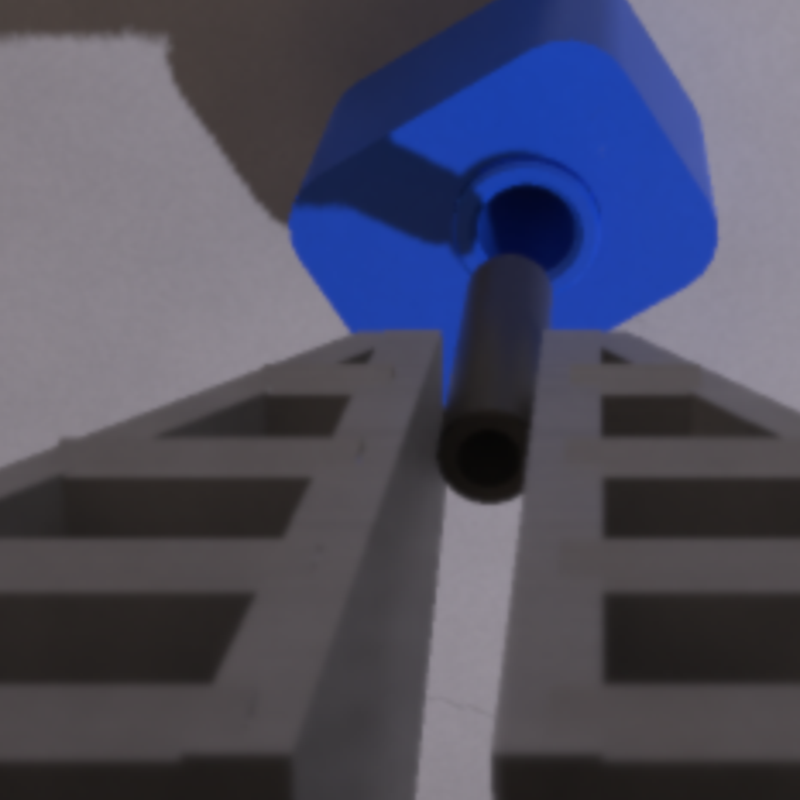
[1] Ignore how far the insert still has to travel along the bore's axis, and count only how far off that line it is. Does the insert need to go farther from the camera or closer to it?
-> Closer to the camera, by 1.3 mm.

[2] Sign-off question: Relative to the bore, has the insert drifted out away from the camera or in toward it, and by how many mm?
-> Out away from the camera, 1.3 mm

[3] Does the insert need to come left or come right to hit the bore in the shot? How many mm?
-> Right, 0.7 mm

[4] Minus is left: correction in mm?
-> 0.7 mm

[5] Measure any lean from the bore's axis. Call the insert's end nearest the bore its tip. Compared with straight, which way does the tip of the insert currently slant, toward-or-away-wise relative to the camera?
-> Away from the camera

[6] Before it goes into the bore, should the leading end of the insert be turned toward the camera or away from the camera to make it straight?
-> toward
